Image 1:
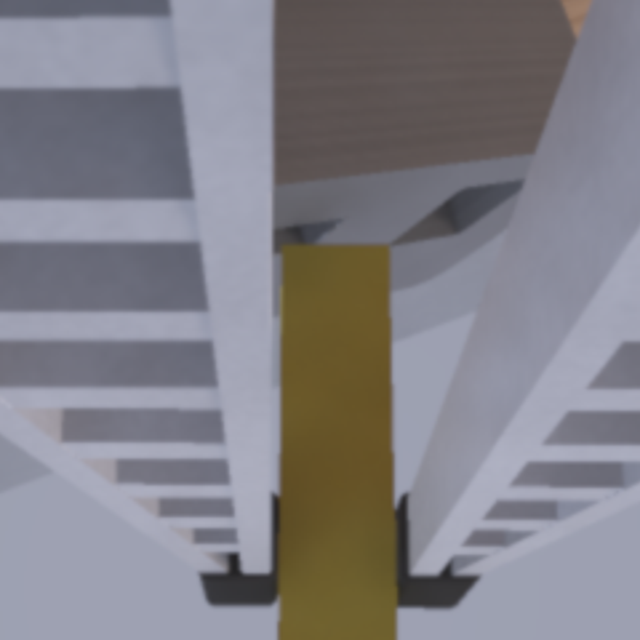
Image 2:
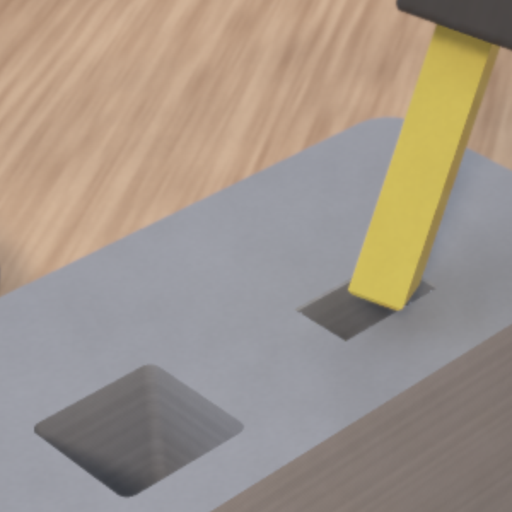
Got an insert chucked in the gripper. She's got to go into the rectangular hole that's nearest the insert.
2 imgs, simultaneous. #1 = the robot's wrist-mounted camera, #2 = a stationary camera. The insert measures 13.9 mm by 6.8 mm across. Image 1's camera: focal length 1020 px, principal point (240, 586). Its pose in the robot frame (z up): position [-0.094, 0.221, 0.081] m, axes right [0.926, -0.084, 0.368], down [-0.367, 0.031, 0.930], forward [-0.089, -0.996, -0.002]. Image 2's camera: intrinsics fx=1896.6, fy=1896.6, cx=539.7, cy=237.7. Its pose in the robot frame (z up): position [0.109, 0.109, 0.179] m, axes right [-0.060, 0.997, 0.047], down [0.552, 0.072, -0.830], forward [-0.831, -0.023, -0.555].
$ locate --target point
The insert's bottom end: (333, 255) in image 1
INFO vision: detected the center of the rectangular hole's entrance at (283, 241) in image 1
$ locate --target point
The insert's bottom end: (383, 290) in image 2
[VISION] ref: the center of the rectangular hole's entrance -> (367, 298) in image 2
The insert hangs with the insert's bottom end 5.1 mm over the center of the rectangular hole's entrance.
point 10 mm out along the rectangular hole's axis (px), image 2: (367, 232)
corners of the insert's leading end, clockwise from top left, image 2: (370, 271), (414, 286), (397, 310), (351, 294)
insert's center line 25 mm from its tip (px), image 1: (334, 433)
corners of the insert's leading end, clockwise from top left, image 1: (285, 243), (385, 243), (380, 267), (284, 267)
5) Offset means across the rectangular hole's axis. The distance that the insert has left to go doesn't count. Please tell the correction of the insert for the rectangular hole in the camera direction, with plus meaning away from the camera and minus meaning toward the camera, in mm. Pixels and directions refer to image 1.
+2.2 mm
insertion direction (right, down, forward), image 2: [-0.05, 0.83, 0.56]
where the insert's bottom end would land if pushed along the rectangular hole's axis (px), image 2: (383, 324)
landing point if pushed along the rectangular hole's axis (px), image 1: (319, 219)
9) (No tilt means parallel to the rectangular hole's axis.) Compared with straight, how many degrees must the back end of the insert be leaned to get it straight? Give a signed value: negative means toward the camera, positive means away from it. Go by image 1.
+18°
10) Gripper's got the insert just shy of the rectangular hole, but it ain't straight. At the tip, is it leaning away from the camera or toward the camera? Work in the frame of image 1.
Away
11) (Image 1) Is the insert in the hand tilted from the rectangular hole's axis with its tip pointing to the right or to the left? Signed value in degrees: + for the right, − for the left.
19
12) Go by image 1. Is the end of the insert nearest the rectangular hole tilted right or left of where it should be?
right
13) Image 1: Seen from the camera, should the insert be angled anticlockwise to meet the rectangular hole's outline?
No
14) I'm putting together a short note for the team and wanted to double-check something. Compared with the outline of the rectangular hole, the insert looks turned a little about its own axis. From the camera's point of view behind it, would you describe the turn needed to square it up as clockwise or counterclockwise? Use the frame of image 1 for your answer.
Clockwise
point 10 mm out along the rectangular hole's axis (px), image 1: (310, 310)
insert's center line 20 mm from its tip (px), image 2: (435, 138)
